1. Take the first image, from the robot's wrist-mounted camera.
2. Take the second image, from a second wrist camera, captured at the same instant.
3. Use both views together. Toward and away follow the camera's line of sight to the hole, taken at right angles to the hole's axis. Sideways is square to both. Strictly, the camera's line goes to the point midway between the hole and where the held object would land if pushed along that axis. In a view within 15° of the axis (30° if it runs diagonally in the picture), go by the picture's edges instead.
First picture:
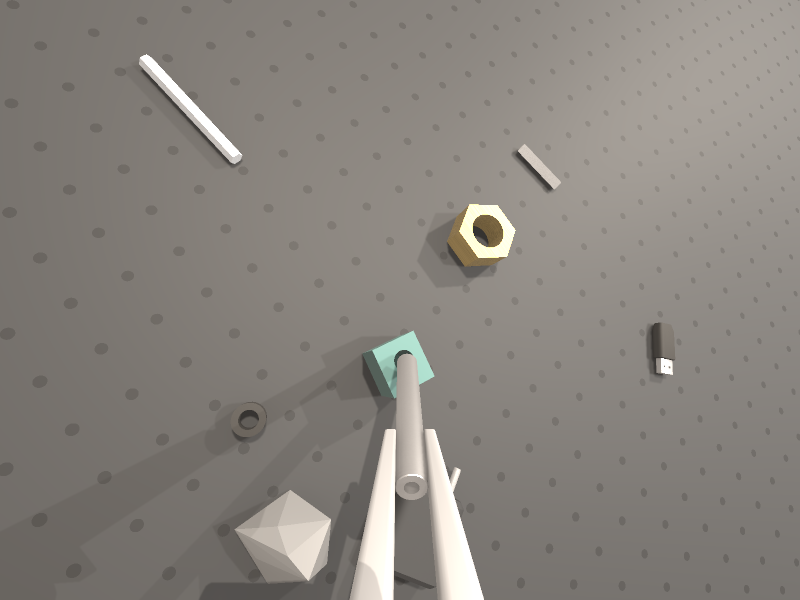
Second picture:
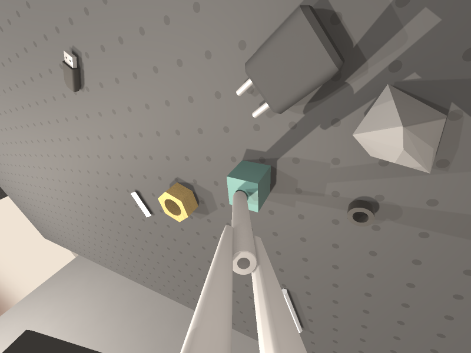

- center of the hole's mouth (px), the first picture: (404, 360)
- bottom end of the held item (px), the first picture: (407, 362)
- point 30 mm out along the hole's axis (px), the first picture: (422, 358)
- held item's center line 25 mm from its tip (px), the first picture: (407, 387)
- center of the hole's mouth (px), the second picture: (241, 195)
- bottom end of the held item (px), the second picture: (239, 197)
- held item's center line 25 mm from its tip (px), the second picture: (240, 209)
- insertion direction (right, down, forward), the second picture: [0.46, -0.51, 0.73]
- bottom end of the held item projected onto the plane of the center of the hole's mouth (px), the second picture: (242, 194)
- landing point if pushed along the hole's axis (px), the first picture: (404, 362)
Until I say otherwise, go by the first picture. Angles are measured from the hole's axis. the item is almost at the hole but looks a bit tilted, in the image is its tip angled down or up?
its tip is angled up.
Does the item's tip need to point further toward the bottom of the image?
Yes
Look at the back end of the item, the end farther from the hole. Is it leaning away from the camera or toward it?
Toward it
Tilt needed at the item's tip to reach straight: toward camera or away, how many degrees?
Toward, 21°
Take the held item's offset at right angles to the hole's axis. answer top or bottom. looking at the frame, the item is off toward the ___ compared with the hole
bottom
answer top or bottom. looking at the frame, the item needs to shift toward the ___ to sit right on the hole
top
